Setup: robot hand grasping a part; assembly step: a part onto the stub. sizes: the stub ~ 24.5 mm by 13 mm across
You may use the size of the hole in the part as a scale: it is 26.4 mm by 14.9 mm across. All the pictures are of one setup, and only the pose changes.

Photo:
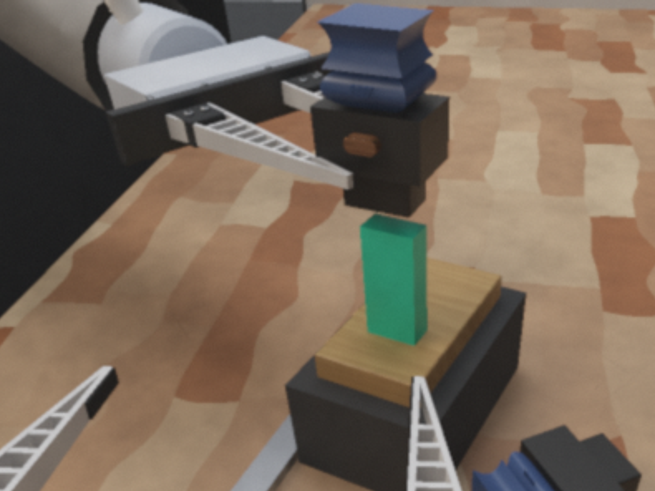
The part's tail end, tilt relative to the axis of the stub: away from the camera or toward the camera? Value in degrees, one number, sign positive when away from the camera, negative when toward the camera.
0
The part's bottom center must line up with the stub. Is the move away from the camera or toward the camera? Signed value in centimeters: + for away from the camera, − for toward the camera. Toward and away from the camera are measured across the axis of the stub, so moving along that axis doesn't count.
-0.61
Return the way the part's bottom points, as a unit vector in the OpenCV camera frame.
[0.01, 0.74, 0.67]
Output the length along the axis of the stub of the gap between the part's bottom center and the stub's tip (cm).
0.71 cm

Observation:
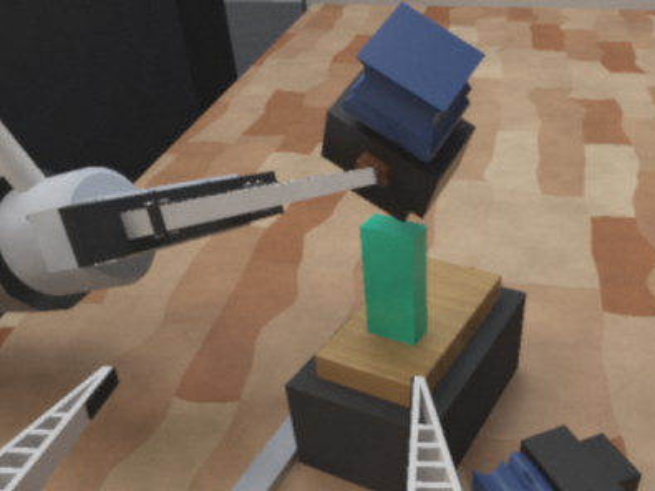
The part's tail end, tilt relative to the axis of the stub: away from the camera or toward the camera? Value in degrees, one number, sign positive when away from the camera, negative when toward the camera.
-30
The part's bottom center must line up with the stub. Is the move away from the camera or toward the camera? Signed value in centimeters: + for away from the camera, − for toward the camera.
-0.19
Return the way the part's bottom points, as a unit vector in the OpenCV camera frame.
[-0.22, 0.31, 0.92]
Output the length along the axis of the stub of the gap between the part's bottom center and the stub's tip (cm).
1.51 cm

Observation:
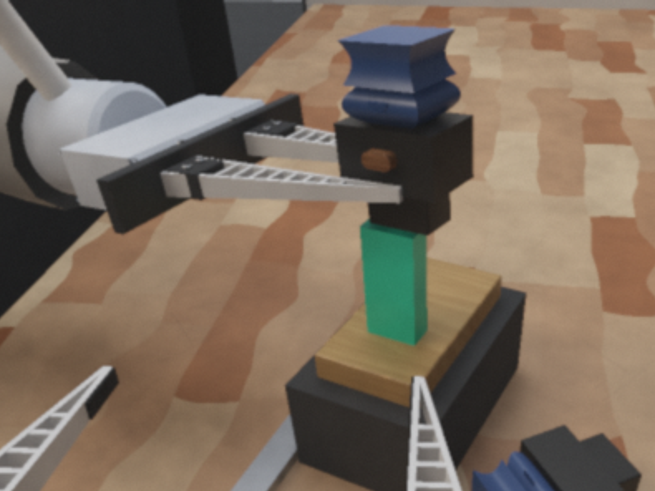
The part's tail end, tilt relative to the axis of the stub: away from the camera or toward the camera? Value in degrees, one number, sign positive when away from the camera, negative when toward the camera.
5
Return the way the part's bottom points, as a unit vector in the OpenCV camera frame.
[0.06, 0.79, 0.61]
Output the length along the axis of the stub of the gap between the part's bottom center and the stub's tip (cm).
0.17 cm

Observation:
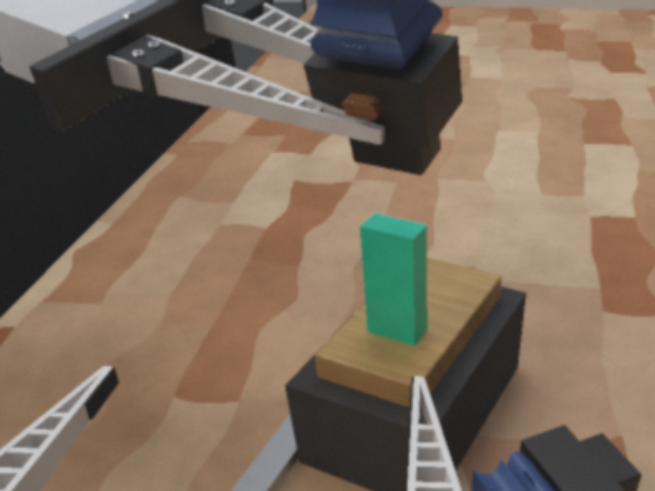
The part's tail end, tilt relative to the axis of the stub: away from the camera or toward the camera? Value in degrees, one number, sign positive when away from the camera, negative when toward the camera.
-13
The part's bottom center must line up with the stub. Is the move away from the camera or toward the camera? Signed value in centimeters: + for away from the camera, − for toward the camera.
0.13
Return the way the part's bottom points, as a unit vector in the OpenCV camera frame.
[0.12, 0.57, 0.81]
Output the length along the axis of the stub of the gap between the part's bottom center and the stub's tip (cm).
2.98 cm

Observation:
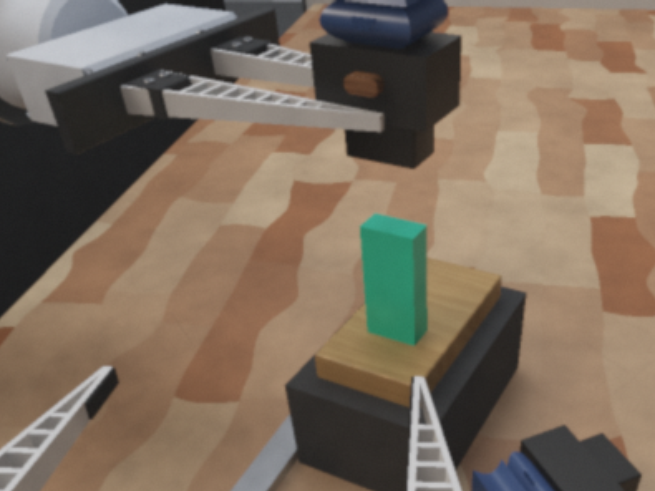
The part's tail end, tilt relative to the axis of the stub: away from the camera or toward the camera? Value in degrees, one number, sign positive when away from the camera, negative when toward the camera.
0
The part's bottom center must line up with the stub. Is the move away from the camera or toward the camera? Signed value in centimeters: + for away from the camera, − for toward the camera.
0.00
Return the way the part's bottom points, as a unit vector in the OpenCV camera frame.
[0.01, 0.74, 0.67]
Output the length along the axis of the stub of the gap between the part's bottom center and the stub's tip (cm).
2.96 cm

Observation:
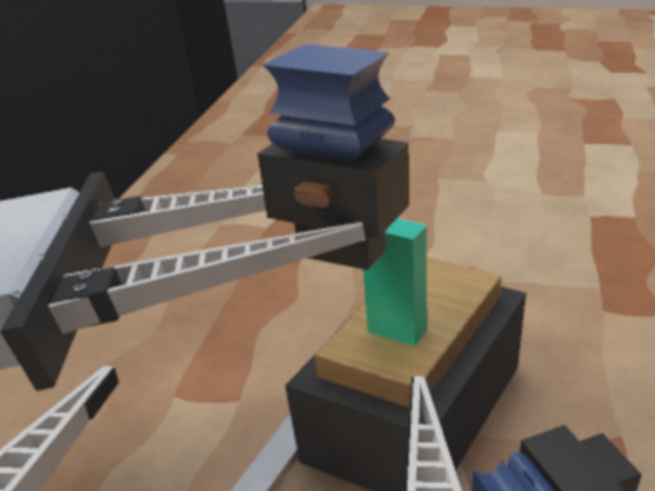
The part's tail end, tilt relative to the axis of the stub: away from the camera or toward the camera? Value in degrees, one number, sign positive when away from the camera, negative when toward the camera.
2
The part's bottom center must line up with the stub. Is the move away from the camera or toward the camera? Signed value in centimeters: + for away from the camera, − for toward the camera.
2.30
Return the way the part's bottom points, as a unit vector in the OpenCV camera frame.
[0.00, 0.77, 0.64]
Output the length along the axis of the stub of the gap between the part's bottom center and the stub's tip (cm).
0.18 cm

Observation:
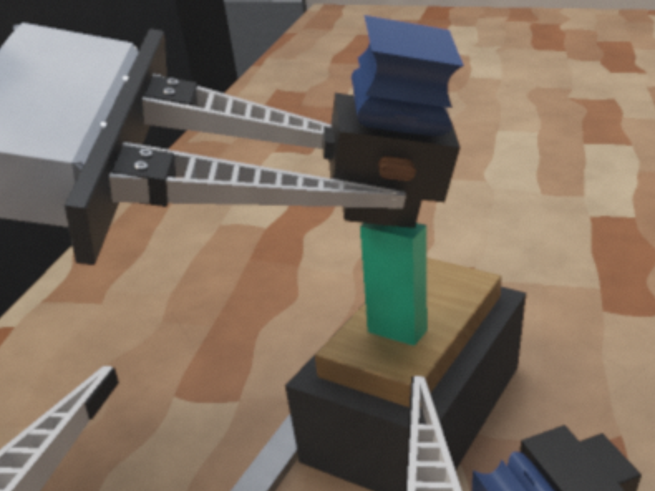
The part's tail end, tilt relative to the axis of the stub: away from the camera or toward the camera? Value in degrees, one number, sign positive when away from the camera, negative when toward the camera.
-7
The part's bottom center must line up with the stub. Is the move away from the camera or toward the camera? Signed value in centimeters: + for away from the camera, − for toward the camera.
-0.37
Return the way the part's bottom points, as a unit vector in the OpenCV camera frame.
[-0.21, 0.65, 0.73]
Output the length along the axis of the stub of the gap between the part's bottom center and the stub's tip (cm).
0.42 cm

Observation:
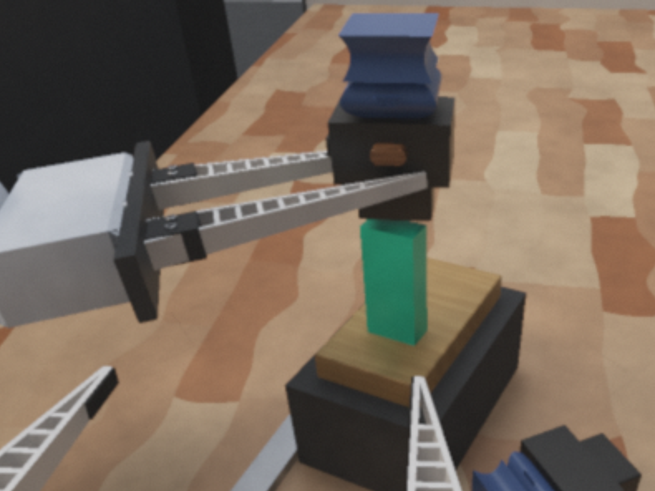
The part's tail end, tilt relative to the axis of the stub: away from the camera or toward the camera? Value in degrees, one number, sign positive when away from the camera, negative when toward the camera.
0
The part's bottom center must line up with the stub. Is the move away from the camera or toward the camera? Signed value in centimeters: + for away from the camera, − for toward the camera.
-0.26
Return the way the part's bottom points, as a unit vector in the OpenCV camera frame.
[0.02, 0.74, 0.67]
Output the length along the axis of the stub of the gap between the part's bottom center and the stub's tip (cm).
0.54 cm
